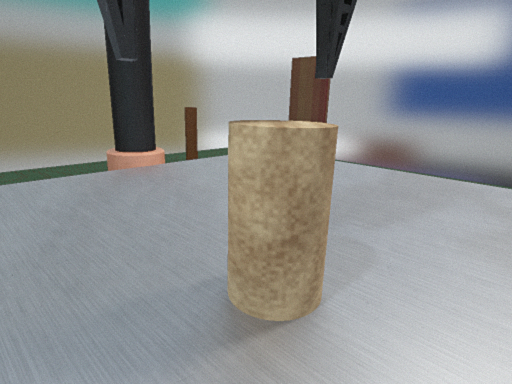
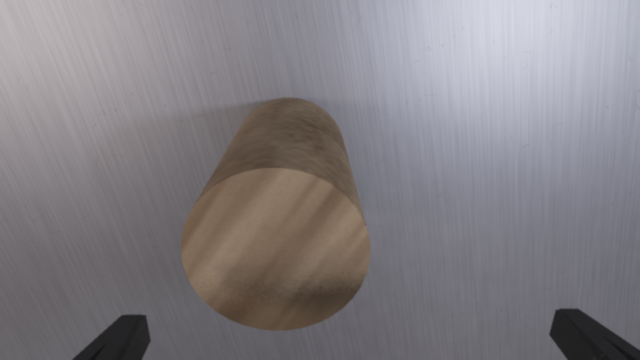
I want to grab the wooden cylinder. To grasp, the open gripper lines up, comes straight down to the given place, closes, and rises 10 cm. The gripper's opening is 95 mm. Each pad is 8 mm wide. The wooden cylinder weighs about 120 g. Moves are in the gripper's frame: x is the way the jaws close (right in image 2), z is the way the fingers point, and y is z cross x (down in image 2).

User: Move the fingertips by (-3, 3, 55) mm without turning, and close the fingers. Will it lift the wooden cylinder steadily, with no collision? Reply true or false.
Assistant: true

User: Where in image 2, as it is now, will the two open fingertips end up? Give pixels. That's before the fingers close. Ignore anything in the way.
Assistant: (194, 224) and (459, 222)
